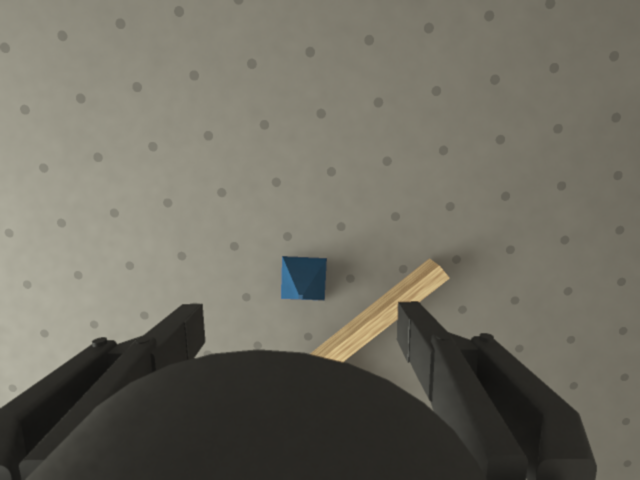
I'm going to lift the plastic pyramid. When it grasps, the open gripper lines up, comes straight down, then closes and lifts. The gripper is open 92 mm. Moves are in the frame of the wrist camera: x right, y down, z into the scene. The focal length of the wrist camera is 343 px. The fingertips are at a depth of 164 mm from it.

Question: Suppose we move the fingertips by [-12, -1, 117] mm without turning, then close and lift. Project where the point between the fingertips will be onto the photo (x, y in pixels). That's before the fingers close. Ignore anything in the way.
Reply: [294, 286]

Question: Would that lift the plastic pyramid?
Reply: Yes

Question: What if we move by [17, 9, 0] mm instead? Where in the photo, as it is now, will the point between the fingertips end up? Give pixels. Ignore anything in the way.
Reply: [336, 341]

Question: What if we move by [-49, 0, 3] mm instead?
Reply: [200, 320]
